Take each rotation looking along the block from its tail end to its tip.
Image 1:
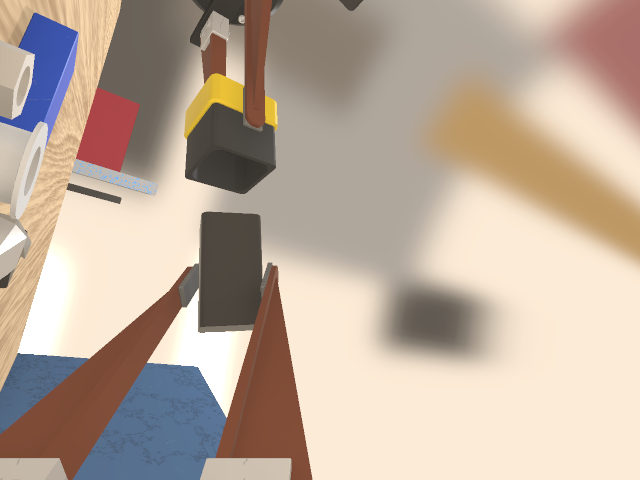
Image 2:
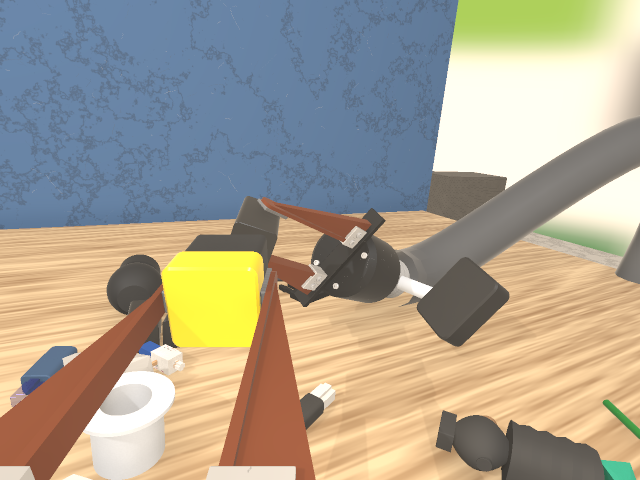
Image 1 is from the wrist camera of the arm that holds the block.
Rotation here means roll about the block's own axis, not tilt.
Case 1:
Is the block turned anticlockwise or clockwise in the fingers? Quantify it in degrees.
20° clockwise
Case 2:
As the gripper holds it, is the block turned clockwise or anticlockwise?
Clockwise
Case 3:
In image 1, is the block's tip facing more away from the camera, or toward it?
Away
